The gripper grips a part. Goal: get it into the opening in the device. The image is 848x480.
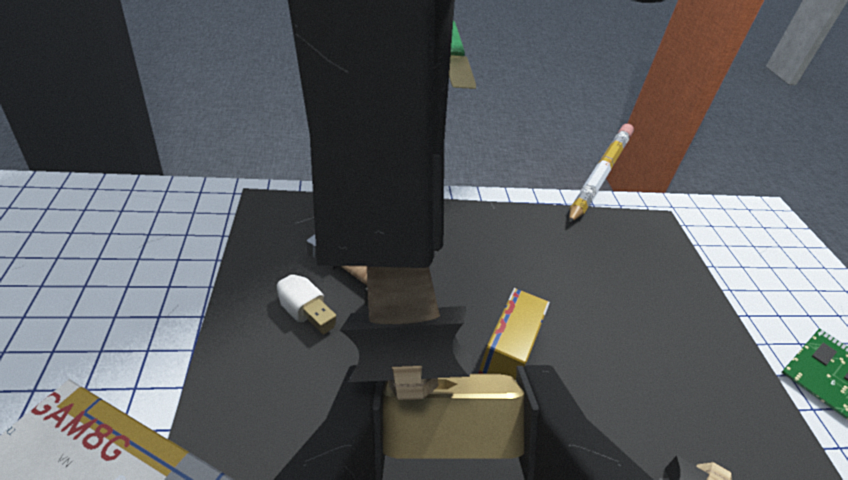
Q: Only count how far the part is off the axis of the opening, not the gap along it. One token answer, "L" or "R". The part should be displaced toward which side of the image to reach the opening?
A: R

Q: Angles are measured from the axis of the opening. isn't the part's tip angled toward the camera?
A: no

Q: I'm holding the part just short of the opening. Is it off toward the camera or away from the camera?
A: It's off toward the camera.

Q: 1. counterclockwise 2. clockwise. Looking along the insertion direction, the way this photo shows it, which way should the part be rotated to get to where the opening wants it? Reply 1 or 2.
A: 1

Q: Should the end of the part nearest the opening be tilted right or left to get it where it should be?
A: left
